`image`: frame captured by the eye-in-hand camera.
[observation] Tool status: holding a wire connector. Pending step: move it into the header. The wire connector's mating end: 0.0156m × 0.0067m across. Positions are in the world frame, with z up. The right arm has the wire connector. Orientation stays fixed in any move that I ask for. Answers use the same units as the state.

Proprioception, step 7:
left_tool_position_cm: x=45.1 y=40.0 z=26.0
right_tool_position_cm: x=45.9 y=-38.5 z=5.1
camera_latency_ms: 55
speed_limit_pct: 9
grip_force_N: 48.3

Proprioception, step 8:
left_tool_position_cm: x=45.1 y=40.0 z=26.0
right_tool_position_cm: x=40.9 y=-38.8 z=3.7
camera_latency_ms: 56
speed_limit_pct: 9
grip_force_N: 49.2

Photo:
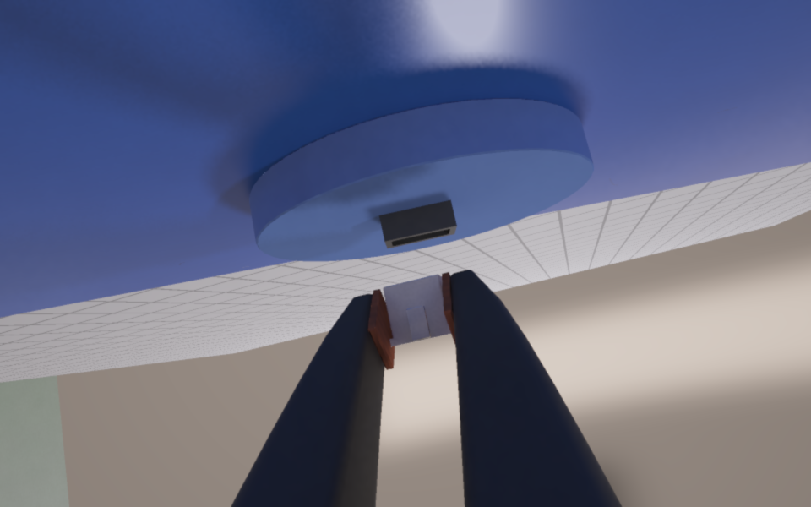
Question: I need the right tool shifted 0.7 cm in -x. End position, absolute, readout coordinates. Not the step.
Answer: x=40.2 y=-38.8 z=3.7
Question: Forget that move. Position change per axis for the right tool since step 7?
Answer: x=-5.0 y=-0.3 z=-1.4
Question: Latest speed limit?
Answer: 9%
